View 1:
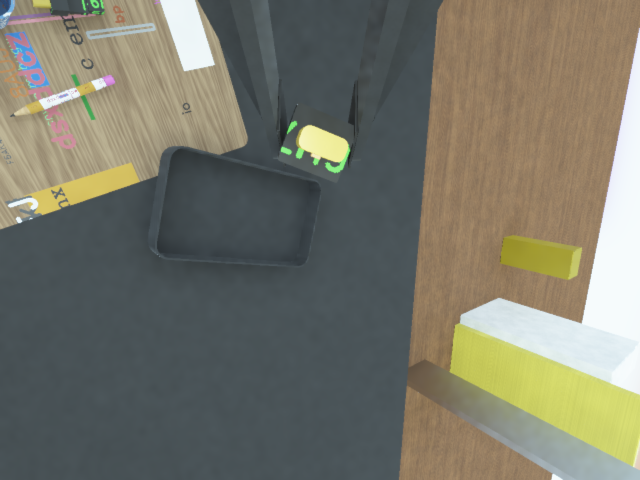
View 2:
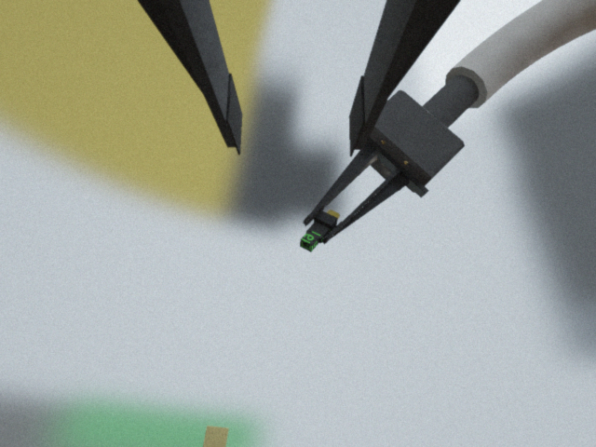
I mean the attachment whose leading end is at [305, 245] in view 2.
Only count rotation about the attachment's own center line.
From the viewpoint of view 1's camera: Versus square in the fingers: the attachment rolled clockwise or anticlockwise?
clockwise
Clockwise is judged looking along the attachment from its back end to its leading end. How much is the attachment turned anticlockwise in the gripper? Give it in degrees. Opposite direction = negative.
-20
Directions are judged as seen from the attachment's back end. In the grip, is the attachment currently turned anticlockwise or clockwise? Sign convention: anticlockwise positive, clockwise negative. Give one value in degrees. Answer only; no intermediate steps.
-20
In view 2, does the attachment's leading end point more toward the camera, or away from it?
toward
